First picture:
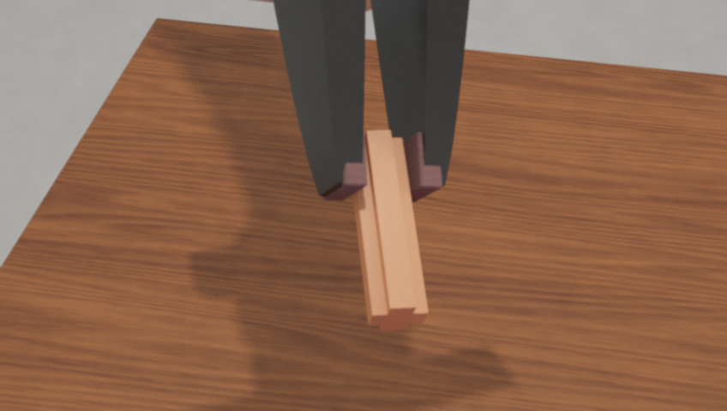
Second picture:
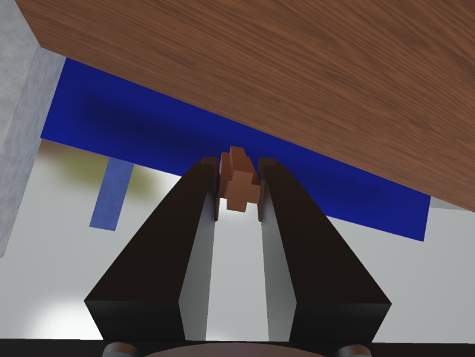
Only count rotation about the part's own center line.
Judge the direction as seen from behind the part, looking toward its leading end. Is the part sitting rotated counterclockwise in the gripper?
no
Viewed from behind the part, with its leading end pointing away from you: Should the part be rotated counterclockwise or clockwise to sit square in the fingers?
counterclockwise
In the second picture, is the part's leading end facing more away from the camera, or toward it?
away
